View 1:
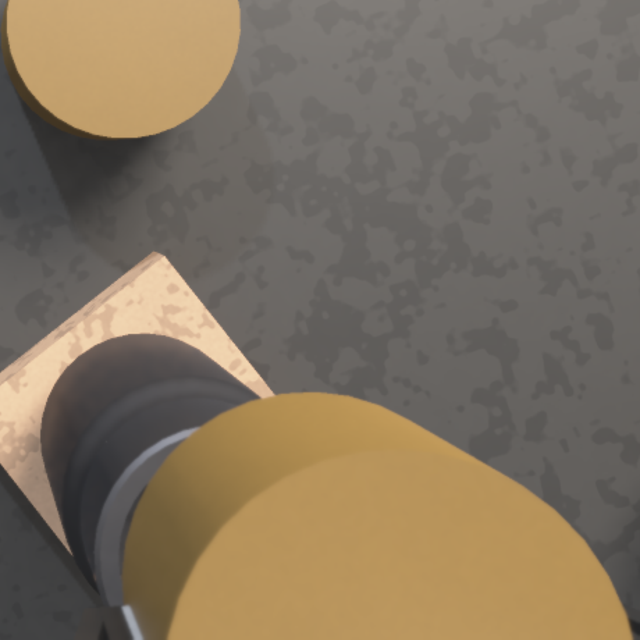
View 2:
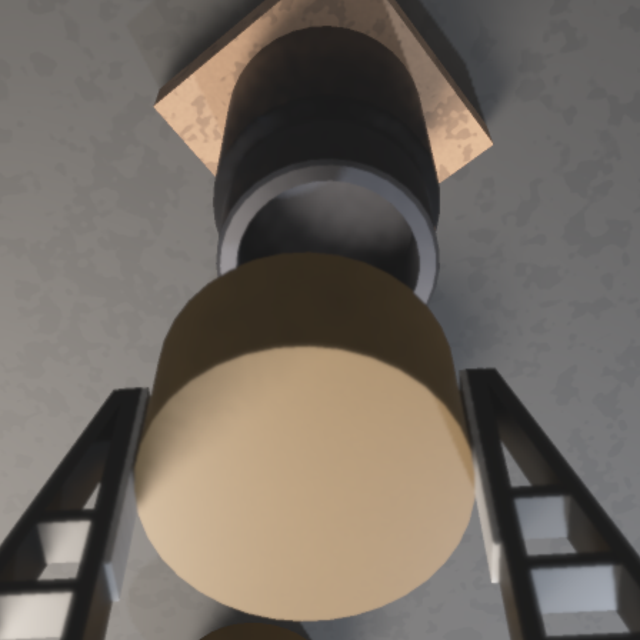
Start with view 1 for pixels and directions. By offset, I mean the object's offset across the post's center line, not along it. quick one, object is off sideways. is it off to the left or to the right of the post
to the right
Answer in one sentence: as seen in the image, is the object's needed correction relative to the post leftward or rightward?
Its needed correction is leftward.
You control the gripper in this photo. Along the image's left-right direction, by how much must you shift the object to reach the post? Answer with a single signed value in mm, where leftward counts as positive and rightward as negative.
+2.6 mm
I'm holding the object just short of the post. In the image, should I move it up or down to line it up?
down
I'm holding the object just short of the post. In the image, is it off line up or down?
up
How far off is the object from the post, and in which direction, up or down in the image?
4.9 mm up
